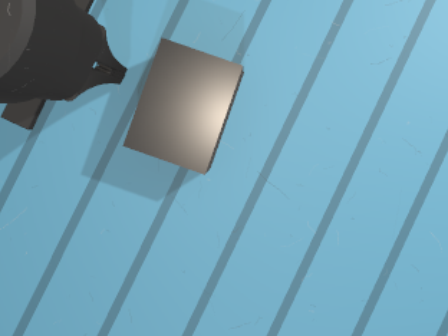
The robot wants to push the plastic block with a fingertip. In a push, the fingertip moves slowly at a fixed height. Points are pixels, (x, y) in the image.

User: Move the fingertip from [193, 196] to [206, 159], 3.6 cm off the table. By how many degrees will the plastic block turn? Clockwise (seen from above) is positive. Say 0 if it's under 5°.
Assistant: -10
